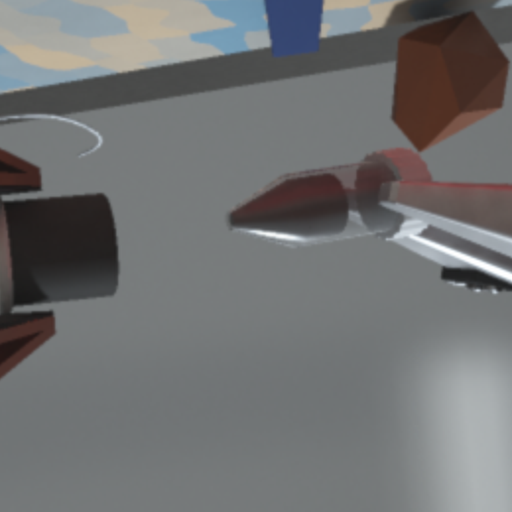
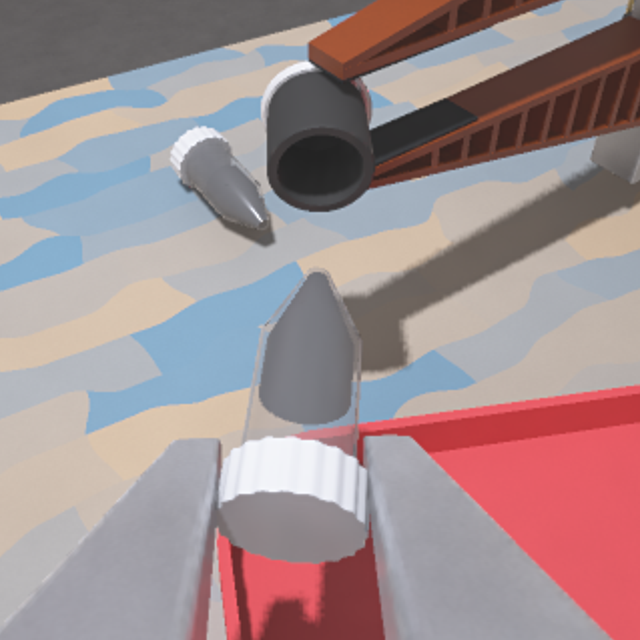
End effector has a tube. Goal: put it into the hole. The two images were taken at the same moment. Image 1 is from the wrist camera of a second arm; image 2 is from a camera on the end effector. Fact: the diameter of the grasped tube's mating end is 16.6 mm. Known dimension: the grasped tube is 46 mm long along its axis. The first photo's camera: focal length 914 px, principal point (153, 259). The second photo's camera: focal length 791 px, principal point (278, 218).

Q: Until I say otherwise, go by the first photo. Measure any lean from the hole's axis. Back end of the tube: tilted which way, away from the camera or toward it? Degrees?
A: Away from the camera, 7.0°

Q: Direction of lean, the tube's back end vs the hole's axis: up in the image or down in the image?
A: up

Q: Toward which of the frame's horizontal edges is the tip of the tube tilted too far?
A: Toward the bottom edge

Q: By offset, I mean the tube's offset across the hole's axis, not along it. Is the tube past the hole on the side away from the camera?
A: Yes

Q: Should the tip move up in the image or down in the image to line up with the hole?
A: down

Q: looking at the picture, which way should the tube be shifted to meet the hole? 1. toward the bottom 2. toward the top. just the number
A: 1
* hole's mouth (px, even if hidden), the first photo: (108, 244)
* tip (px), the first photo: (229, 220)
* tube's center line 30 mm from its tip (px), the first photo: (348, 201)
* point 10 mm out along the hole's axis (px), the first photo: (154, 240)
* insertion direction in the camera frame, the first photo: [-0.97, 0.10, -0.22]
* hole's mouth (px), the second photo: (320, 171)
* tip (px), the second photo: (318, 275)
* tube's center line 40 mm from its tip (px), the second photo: (294, 487)
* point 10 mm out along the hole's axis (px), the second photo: (323, 202)
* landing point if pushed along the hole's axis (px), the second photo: (312, 181)
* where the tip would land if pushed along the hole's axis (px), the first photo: (106, 232)

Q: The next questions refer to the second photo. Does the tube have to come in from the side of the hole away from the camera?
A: Yes

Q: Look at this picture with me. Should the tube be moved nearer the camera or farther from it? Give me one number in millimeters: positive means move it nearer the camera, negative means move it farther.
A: +2.5 mm
